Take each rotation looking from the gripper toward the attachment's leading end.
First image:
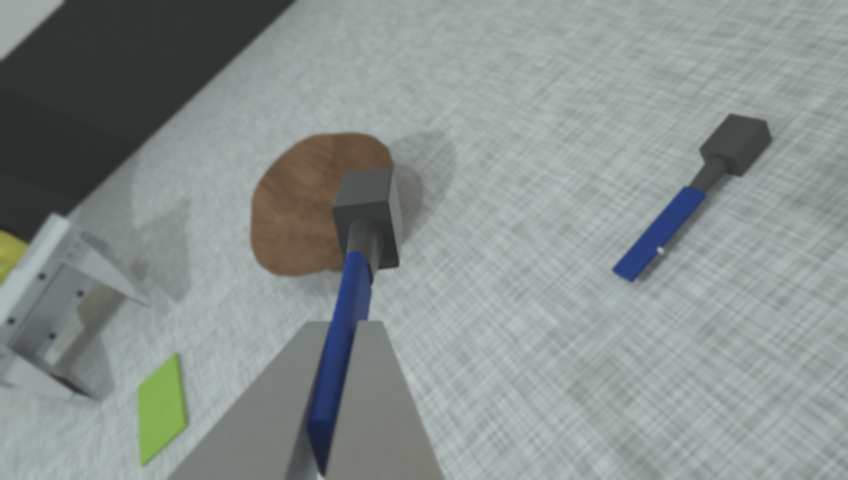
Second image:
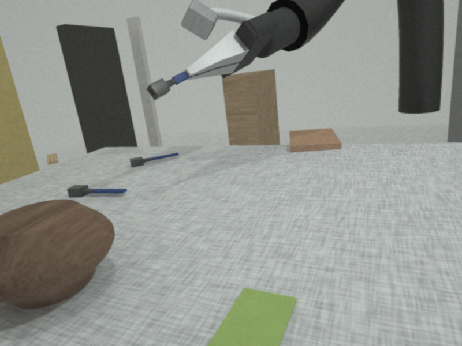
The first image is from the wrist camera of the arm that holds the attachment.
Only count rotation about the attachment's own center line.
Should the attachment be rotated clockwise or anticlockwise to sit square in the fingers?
clockwise
